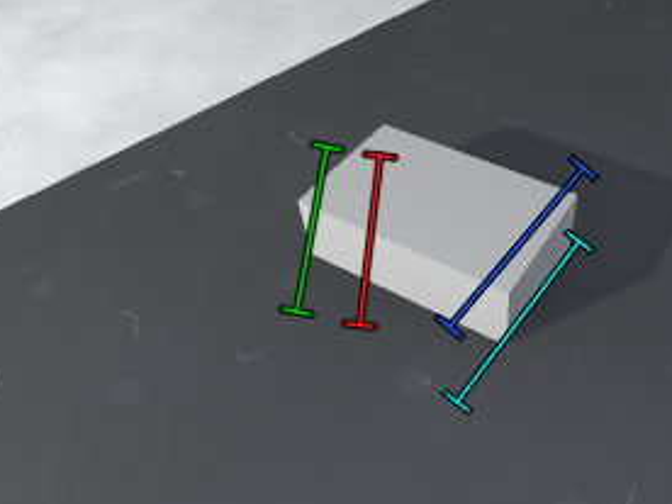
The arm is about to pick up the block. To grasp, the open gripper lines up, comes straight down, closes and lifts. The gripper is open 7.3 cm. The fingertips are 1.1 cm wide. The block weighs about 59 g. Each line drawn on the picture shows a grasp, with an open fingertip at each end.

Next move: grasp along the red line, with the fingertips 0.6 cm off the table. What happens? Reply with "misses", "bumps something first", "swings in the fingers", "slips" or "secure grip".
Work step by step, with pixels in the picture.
Open fingertips: [380, 155] and [359, 325]
Way in: clear.
The fingers overlap it by 1.6 cm from their tips.
Width at the pads: 4.9 cm
Once gripped, the pads press on it about 15° from head-on.
Weight: about 59 g
Center of mass: [439, 225], 2.5 cm horizontally from the middle of where it's gripped
The pads can hold that.
Answer: secure grip
